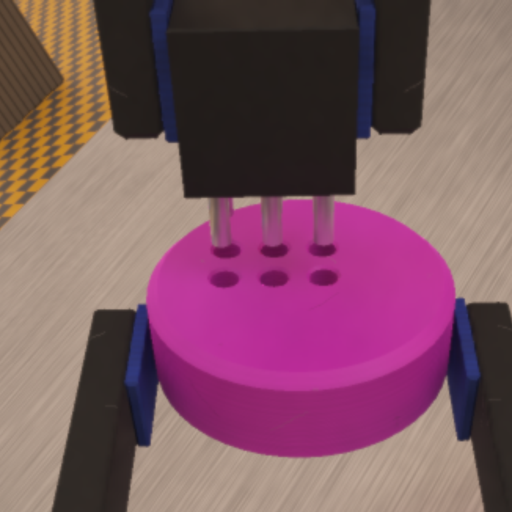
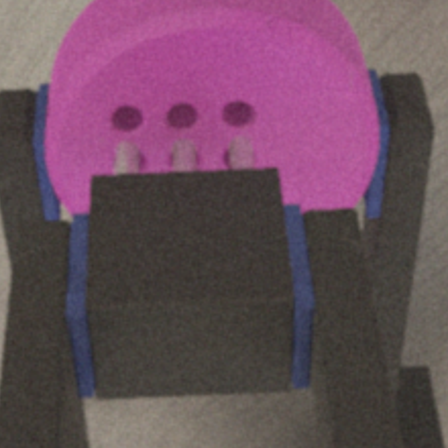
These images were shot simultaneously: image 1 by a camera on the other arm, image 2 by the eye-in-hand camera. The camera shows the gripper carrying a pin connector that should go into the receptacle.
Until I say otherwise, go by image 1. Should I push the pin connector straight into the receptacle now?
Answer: Yes. It's lined up and straight, so slide it straight in.
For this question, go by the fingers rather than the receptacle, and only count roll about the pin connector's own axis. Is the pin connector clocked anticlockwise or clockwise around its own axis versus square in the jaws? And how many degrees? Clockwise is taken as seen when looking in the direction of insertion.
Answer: 0 degrees
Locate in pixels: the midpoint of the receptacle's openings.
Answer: (274, 261)
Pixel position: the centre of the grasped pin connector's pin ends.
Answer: (272, 226)
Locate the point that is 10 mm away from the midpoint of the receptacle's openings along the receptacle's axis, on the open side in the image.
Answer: (272, 210)
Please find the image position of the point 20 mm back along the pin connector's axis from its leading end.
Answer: (268, 110)
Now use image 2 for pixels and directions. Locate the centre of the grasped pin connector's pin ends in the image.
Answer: (184, 169)
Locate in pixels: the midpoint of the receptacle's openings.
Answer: (183, 140)
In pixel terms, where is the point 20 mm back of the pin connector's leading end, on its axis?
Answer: (188, 264)
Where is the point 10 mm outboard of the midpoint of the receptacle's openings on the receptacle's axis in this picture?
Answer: (185, 183)
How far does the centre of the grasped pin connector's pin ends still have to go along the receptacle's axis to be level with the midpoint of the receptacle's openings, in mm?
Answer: 6.9 mm
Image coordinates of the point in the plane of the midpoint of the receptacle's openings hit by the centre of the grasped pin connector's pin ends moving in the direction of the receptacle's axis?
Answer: (183, 140)
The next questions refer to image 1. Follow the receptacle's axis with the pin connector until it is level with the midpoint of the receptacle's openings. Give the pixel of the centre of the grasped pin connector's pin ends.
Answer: (274, 261)
